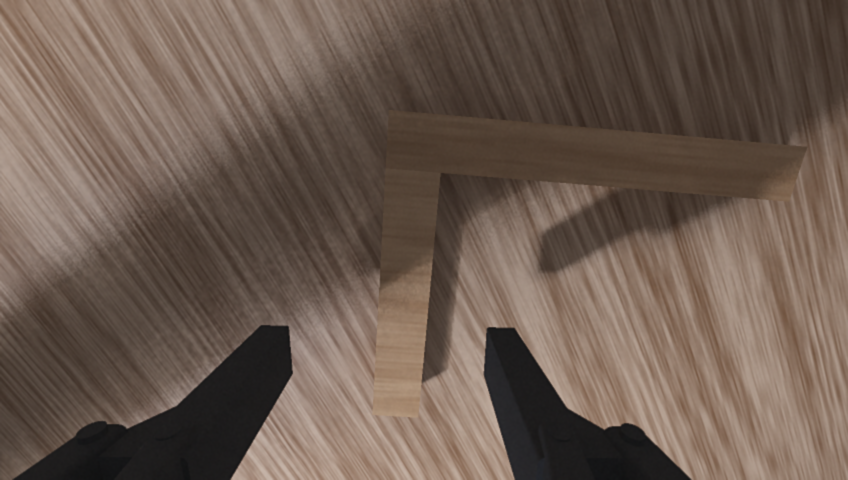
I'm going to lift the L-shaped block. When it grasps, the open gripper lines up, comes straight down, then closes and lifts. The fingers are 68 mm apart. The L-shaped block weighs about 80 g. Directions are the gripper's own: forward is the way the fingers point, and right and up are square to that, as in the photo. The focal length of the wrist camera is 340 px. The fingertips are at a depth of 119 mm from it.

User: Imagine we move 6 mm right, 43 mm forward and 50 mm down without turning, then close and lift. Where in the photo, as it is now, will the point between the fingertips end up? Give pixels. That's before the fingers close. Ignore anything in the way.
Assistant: (409, 393)

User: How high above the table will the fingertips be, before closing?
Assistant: 7 mm

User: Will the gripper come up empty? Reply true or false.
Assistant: false

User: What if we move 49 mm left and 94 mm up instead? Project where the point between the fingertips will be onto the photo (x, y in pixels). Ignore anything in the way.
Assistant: (214, 55)

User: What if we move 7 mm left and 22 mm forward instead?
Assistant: (376, 321)

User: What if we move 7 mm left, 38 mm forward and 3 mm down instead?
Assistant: (379, 311)

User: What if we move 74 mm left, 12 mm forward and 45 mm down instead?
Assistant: (213, 431)
